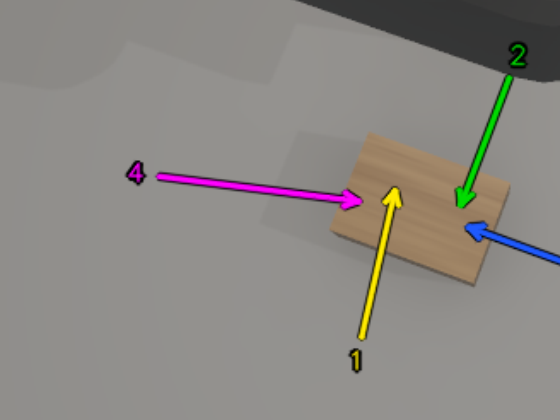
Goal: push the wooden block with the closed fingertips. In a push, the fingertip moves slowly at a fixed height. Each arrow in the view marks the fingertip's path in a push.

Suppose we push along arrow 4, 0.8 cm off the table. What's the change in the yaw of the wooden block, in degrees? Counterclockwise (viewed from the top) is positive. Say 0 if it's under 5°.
0
